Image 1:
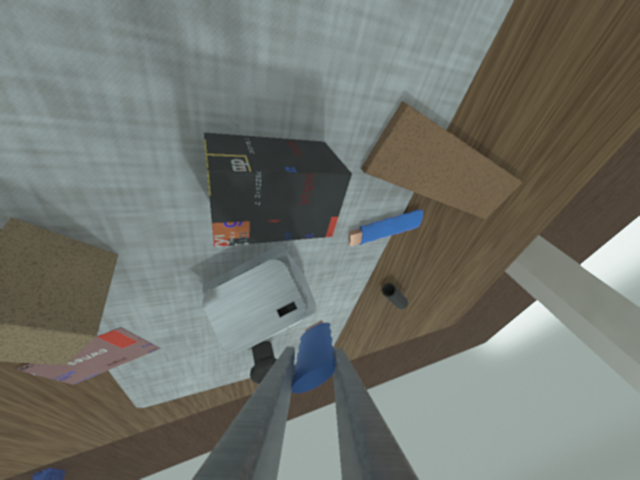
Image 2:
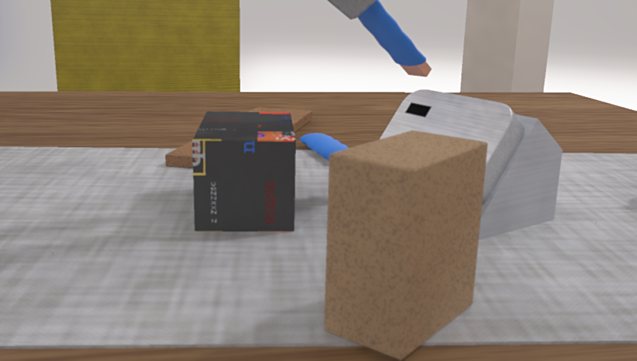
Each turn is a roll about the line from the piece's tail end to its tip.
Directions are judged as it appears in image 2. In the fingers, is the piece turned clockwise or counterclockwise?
counterclockwise

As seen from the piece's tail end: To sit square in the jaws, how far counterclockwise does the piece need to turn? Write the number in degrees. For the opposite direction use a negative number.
-30

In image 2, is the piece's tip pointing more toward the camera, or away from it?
away
